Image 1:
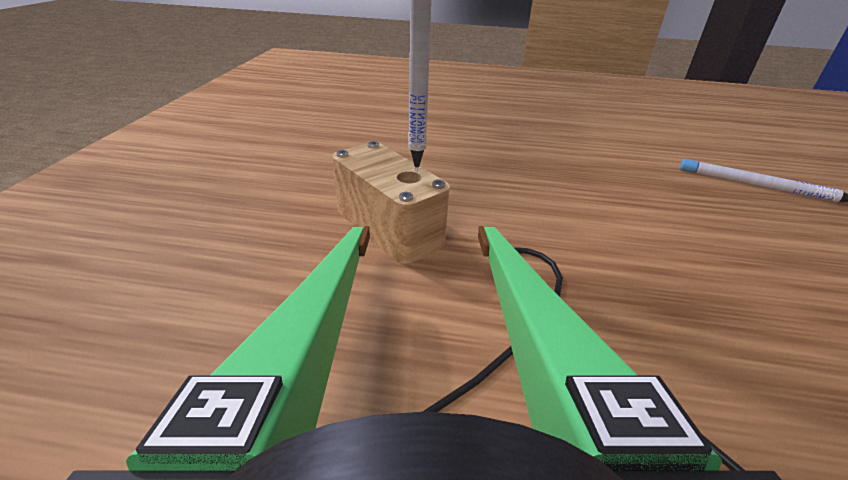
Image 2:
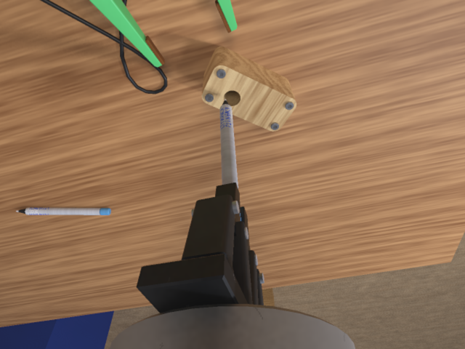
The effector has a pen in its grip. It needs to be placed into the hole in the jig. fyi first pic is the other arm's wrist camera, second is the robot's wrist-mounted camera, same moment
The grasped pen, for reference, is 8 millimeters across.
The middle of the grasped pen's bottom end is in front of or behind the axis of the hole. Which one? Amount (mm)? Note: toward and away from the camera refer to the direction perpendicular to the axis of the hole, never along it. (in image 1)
4 mm in front

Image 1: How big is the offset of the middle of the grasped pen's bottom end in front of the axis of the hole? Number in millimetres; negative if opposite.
4

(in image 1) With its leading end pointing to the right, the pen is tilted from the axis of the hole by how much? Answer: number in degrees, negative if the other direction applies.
0.2

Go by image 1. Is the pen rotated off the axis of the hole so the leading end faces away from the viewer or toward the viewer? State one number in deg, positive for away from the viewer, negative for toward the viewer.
-2.9

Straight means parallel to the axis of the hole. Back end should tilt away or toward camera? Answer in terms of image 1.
toward

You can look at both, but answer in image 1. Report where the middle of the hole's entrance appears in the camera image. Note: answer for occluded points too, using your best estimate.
[409, 177]

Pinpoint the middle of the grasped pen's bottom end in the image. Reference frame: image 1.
[416, 172]

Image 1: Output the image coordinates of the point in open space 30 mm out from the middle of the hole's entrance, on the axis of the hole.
[410, 117]

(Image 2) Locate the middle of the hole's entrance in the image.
[232, 98]

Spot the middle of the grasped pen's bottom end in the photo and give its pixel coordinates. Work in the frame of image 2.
[225, 99]

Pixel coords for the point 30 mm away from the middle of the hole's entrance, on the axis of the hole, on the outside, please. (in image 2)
[233, 121]

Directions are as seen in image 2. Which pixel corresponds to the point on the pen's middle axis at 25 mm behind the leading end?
[226, 120]

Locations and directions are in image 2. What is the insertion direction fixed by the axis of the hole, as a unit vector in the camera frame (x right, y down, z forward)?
[-0.02, -0.68, 0.73]

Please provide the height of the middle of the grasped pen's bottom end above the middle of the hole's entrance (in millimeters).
5

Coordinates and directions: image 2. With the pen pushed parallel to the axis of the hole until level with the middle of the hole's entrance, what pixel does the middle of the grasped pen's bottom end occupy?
[225, 96]

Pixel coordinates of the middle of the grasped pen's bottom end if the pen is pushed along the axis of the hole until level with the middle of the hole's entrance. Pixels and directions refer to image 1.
[416, 181]

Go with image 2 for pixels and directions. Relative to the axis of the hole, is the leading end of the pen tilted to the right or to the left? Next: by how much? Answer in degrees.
1.4° left

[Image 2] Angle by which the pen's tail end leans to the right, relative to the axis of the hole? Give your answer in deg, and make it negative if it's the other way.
1.4
